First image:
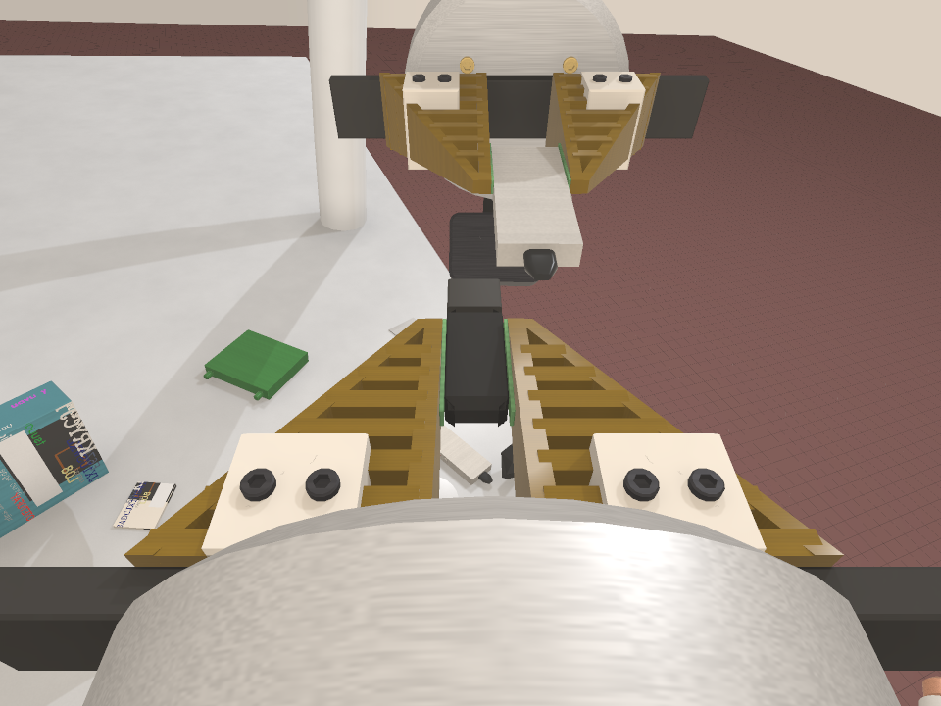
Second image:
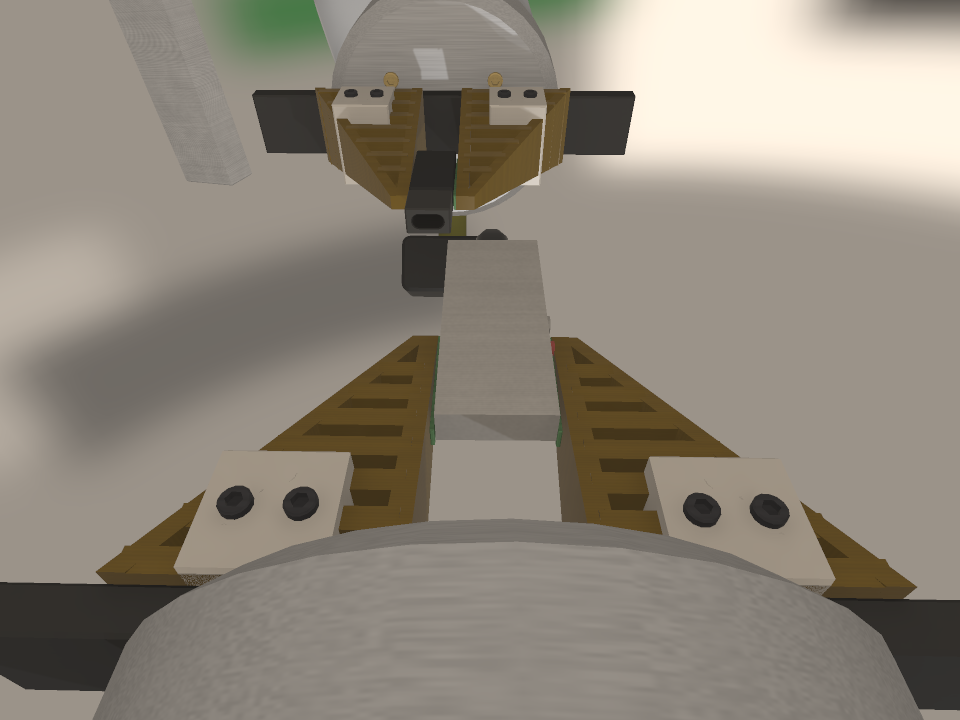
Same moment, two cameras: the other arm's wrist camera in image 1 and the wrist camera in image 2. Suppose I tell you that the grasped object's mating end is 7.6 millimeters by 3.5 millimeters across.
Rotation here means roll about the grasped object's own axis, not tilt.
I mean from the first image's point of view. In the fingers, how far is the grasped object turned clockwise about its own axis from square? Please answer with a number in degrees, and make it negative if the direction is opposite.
0
